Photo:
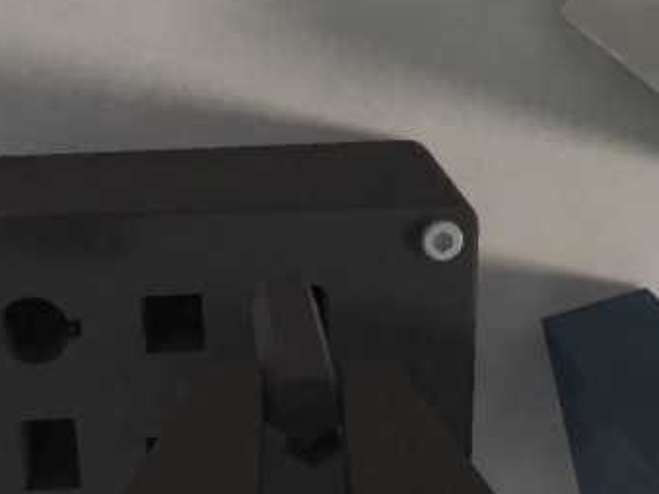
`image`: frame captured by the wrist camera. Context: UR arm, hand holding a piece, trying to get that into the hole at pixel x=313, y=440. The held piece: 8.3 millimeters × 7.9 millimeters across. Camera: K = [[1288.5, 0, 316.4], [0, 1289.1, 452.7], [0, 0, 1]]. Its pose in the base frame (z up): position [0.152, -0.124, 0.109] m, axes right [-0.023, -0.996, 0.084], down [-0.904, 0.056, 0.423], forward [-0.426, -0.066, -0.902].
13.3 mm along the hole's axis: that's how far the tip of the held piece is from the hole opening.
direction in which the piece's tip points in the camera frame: [-0.08, -0.42, 0.90]
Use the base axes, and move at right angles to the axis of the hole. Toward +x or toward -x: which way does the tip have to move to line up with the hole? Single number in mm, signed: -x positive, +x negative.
27
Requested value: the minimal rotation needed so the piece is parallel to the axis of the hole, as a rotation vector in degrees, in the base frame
[0, 0, 0]
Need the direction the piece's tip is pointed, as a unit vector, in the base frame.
[0.00, 0.00, -1.00]
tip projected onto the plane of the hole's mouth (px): (277, 265)
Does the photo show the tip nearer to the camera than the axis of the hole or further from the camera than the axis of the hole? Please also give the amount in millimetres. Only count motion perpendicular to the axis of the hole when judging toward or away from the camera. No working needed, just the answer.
nearer, 27 mm
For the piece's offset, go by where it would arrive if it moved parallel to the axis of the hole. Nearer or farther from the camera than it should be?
nearer
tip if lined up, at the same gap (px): (321, 480)
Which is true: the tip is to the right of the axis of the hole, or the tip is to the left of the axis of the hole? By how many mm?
0 mm
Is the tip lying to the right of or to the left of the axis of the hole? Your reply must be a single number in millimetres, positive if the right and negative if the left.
0
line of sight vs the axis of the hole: 25 degrees
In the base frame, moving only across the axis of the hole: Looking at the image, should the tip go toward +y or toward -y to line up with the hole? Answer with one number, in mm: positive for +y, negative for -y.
-4
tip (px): (283, 296)
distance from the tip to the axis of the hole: 27 mm
